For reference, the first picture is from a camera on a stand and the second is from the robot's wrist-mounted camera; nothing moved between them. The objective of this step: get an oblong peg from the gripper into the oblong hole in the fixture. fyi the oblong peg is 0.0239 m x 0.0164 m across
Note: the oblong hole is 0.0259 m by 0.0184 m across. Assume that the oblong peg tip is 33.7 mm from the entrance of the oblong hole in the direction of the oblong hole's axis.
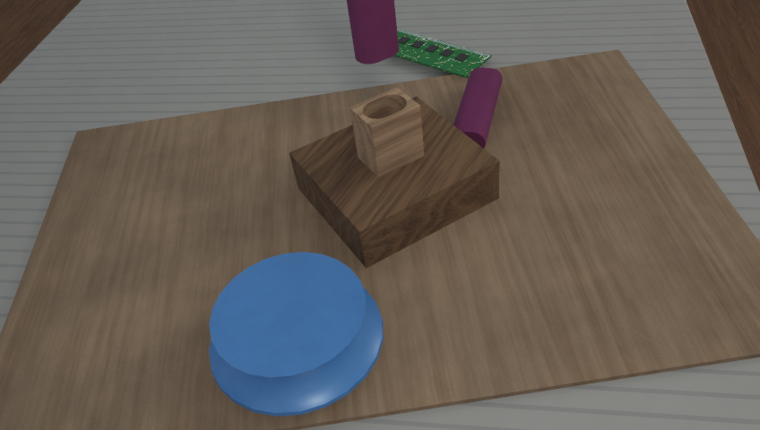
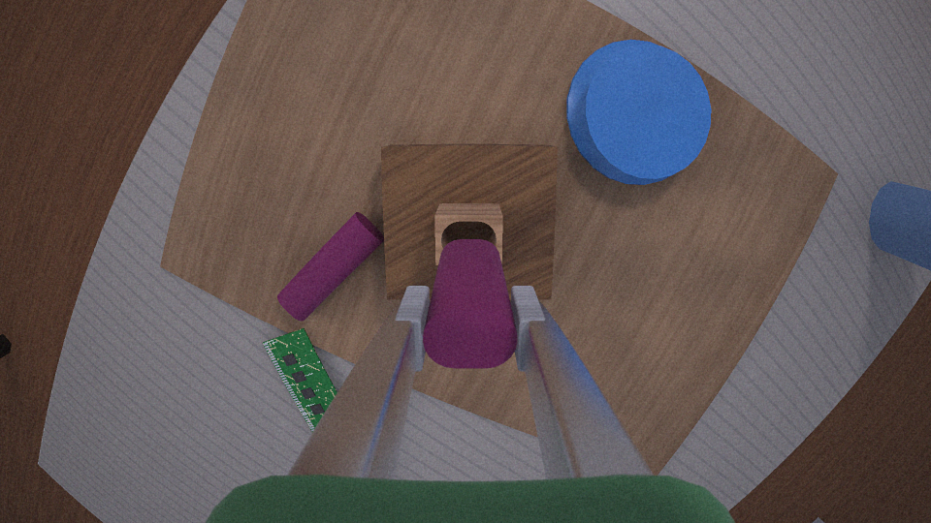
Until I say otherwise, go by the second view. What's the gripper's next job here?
It's lined up and straight, so slide it straight in.
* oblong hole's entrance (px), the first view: (384, 106)
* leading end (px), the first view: (377, 53)
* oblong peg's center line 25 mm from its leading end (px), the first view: (371, 8)
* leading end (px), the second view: (470, 259)
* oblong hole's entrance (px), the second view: (468, 240)
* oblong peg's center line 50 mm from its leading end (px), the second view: (470, 303)
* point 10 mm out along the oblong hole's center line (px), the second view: (468, 245)
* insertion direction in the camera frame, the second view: [0.00, -0.27, 0.96]
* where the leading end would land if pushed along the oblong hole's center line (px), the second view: (470, 240)
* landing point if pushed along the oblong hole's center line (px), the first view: (383, 107)
